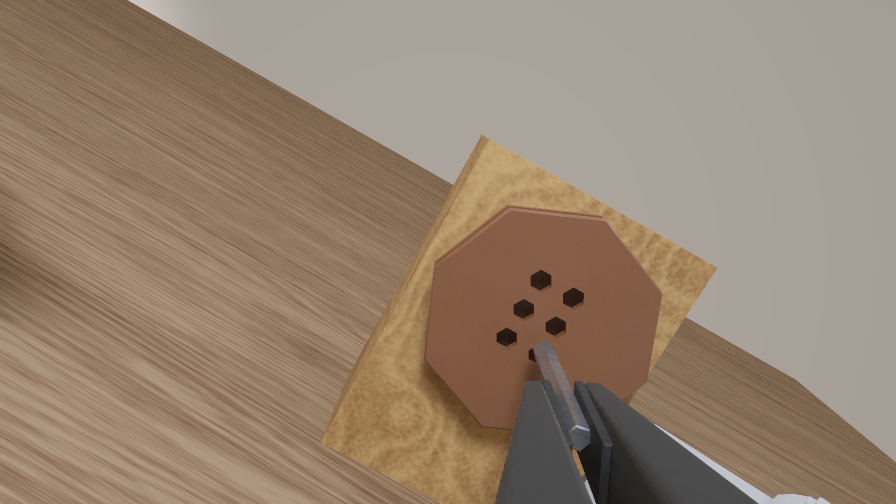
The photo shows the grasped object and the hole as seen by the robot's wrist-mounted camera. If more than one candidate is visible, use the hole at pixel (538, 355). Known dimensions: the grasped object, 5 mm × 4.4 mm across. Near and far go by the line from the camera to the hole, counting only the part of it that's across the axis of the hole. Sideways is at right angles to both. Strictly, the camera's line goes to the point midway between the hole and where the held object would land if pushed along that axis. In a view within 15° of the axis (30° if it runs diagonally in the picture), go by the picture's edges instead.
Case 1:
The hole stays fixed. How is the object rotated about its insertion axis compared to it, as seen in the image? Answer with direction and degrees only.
counterclockwise 10 degrees

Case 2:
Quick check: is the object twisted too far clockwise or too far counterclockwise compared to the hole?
counterclockwise

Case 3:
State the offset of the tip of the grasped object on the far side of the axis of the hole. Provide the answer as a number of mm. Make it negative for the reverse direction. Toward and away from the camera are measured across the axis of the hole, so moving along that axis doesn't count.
-3.1

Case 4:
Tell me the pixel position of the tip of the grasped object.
(542, 350)

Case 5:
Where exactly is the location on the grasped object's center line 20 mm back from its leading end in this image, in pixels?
(555, 382)

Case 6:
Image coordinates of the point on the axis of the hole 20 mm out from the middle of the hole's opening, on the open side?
(549, 387)

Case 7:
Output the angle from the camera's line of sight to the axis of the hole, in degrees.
21

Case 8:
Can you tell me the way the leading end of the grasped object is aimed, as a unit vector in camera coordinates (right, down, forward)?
[0.00, -0.20, 0.98]

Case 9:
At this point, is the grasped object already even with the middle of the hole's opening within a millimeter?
No

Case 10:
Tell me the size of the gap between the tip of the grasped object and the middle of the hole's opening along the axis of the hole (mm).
5.3

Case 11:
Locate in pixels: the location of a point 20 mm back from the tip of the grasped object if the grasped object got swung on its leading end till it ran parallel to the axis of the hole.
(555, 382)

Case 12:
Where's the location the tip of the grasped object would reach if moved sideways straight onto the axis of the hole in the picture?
(541, 363)

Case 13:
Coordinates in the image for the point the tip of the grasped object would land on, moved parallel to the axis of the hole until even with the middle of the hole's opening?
(539, 342)
